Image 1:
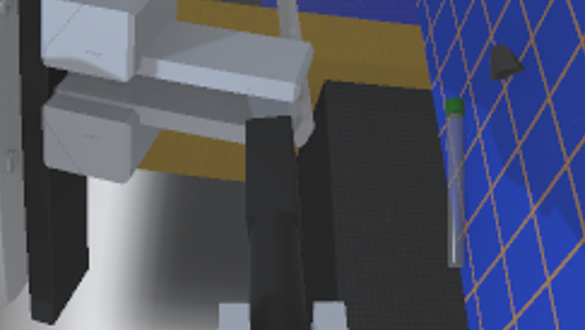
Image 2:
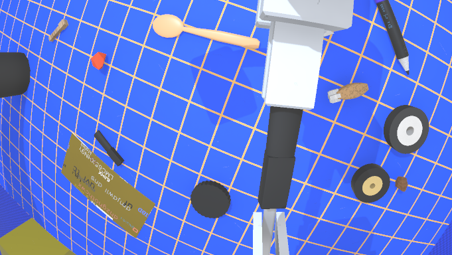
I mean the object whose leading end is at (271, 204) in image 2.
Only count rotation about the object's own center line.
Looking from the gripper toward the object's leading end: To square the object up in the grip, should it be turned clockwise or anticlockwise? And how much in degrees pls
7° clockwise
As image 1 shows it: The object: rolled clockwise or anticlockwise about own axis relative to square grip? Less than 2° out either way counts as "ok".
anticlockwise
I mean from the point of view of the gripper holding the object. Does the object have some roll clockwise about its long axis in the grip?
no
